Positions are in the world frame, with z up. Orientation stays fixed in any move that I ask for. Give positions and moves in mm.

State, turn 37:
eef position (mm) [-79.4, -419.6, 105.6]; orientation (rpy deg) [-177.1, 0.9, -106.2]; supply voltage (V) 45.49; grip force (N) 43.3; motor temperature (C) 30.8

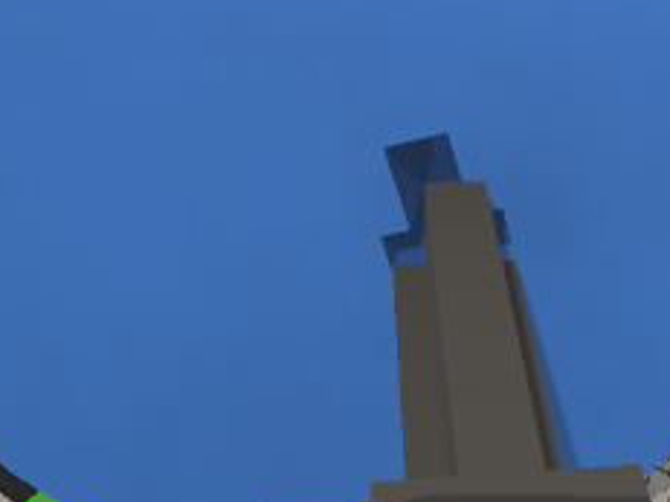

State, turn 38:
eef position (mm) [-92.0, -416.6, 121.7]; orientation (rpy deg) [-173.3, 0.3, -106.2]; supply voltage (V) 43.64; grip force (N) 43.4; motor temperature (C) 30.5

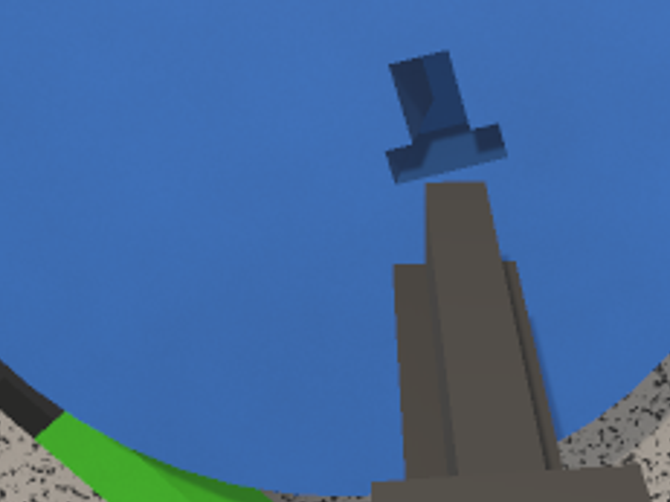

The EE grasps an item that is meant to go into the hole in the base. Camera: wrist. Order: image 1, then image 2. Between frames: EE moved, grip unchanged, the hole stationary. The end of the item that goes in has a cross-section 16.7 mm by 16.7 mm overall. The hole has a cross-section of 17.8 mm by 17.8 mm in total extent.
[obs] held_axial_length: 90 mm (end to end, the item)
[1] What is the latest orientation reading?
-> [-173.3, 0.3, -106.2]
